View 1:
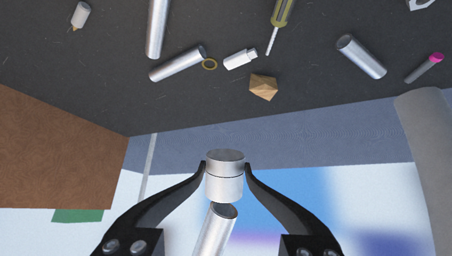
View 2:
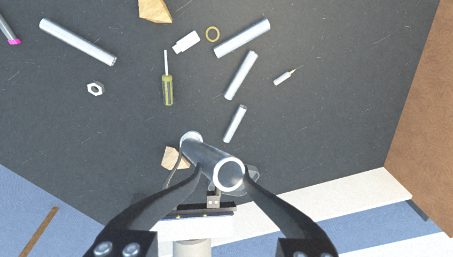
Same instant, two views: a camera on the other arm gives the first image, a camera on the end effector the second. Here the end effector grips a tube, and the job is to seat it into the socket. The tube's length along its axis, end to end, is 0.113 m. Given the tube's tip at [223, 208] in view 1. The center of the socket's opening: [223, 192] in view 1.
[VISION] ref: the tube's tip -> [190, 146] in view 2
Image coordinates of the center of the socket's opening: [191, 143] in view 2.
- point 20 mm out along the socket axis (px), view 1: [222, 216]
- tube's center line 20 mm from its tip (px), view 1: [215, 231]
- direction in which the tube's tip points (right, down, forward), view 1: [0.32, -0.94, -0.14]
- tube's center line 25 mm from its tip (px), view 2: [195, 150]
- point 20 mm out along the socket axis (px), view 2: [190, 145]
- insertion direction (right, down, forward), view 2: [-0.14, -0.05, 0.99]
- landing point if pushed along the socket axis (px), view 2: [190, 145]
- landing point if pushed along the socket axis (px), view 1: [224, 194]
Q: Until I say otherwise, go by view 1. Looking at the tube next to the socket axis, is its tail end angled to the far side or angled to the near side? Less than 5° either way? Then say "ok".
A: ok
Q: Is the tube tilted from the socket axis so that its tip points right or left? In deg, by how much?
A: 16° right
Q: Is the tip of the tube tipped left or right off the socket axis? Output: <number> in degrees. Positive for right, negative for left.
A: 16
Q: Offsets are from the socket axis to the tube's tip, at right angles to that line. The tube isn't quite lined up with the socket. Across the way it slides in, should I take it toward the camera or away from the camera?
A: away
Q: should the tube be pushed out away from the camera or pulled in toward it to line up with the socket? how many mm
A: pushed out away from the camera, 2.6 mm
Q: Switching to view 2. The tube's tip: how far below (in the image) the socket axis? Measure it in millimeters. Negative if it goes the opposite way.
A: 2.6
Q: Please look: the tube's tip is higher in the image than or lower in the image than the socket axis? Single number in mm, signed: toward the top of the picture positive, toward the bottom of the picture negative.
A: -2.6
